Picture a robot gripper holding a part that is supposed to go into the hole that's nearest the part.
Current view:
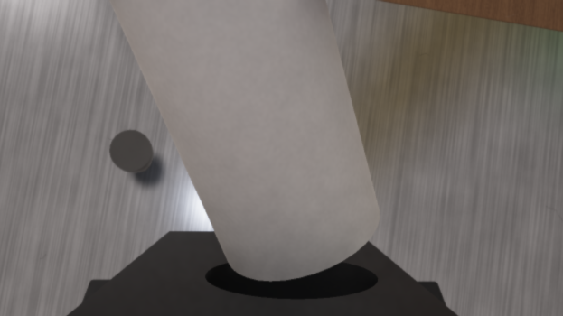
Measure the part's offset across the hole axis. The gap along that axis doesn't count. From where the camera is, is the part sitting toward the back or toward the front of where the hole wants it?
back

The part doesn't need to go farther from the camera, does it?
No, it doesn't.

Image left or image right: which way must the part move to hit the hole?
Image left

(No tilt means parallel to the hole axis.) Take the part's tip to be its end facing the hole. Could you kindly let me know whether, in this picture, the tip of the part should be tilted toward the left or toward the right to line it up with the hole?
The tip should be tilted toward the left.

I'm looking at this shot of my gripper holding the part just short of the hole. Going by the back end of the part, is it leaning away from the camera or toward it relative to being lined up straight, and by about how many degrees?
Toward the camera, 23°

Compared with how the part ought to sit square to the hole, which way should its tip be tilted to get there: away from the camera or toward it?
Toward it

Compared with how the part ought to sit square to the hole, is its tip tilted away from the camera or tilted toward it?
Away from the camera
